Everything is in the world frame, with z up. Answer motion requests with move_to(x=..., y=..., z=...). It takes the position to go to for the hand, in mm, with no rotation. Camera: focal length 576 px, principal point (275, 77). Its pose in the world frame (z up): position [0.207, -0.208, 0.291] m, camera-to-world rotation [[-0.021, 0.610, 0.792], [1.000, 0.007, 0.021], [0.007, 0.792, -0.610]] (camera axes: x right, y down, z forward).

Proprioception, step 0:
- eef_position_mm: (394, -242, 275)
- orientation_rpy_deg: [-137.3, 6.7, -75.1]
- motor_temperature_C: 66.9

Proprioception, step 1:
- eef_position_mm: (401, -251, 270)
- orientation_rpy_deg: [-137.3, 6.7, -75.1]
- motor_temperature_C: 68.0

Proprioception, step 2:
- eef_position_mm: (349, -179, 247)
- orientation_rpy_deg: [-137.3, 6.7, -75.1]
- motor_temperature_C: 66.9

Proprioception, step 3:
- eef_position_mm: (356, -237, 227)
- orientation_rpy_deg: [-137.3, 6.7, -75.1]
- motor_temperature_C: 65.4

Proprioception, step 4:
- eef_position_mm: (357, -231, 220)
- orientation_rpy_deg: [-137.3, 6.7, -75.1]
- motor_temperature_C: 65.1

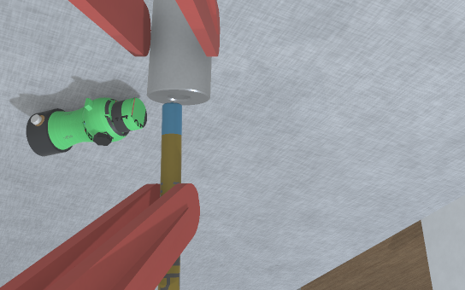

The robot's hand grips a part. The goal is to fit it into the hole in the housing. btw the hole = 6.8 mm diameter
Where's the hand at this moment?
(357, -231, 220)
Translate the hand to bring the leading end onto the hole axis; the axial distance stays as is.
move_to(x=360, y=-230, z=219)
